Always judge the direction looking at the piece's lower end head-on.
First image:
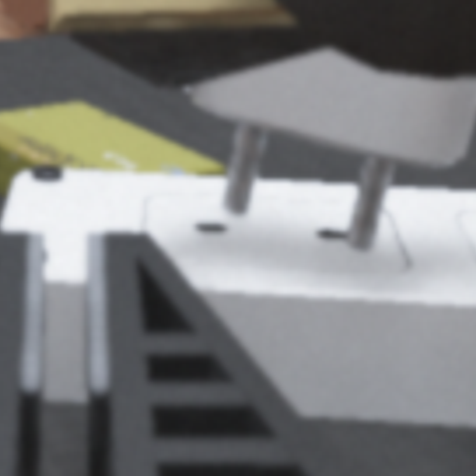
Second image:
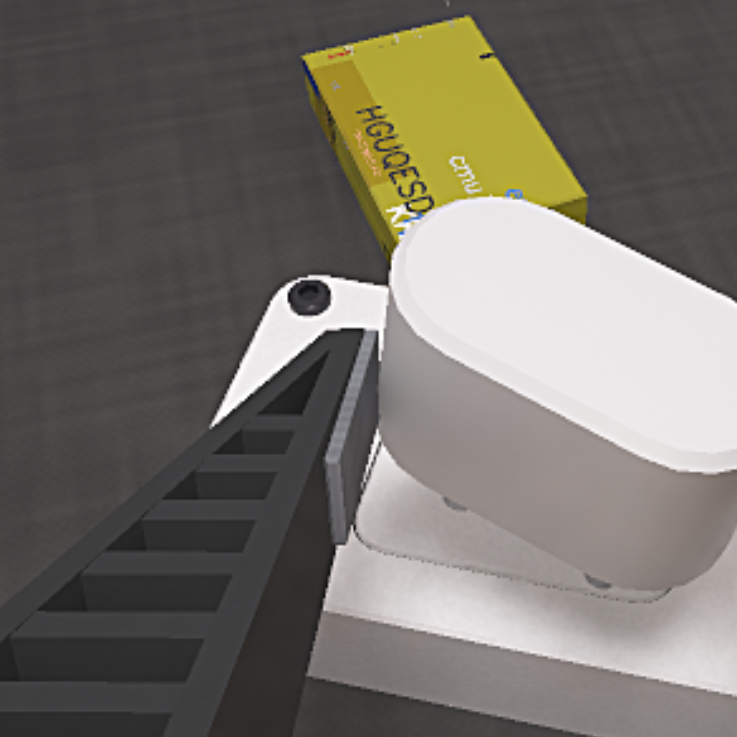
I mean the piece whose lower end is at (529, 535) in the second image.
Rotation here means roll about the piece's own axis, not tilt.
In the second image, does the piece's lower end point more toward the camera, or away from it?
Away
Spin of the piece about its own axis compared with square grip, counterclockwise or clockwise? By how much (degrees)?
Counterclockwise, 26°
